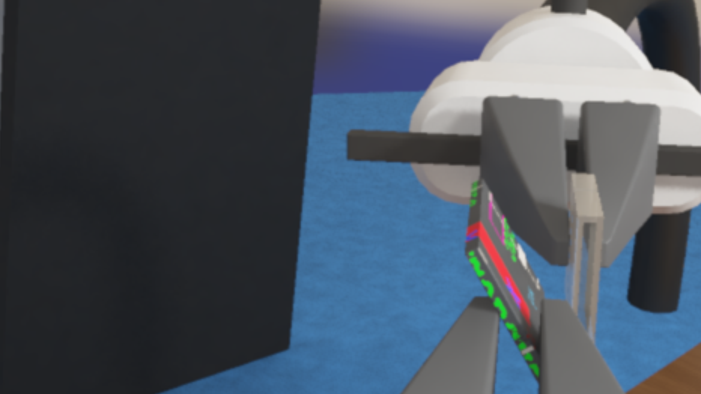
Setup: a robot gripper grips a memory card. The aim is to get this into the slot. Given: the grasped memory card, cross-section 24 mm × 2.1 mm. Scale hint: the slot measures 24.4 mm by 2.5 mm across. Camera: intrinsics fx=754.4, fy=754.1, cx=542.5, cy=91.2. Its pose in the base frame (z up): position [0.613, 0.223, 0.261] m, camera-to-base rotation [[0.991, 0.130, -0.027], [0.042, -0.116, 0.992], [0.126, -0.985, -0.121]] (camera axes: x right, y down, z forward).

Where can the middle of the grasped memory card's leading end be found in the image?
[508, 237]
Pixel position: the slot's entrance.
[586, 282]
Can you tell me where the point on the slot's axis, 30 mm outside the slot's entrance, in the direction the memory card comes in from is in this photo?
[598, 373]
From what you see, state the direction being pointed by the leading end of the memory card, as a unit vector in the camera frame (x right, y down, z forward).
[-0.06, -0.18, 0.98]
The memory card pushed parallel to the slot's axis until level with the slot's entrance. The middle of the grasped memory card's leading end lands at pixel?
[509, 224]
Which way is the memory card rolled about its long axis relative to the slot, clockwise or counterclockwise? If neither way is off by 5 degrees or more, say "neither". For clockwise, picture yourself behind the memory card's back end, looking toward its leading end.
Counterclockwise
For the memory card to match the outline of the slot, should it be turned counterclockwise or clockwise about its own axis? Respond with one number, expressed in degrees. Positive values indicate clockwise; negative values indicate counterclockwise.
30
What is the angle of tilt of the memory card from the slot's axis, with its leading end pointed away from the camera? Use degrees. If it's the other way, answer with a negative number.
2
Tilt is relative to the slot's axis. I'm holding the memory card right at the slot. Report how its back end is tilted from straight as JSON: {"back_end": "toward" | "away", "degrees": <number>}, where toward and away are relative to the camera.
{"back_end": "toward", "degrees": 2}
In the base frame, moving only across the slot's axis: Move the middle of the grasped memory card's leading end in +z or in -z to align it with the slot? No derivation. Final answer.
-z
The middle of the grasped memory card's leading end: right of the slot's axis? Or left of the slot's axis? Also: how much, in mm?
14.0 mm left
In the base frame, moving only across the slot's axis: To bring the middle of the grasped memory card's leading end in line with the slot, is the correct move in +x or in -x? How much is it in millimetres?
15.7 mm +x
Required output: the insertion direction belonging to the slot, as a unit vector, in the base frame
[-0.06, 0.99, 0.09]
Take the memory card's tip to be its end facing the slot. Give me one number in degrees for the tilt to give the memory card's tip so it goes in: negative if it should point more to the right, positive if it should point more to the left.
-3°
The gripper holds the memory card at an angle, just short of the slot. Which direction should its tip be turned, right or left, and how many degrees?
Right, 3 degrees
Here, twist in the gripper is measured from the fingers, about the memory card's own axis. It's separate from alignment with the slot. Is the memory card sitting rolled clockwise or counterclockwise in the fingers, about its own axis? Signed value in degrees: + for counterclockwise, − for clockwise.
30
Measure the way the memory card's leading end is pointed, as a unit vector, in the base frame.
[-0.11, 0.99, 0.05]
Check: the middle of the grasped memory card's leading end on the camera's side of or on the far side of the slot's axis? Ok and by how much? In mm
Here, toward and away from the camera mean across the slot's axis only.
12.3 mm to the camera's side
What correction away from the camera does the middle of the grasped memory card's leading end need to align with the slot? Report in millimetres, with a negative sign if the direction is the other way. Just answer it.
12.3
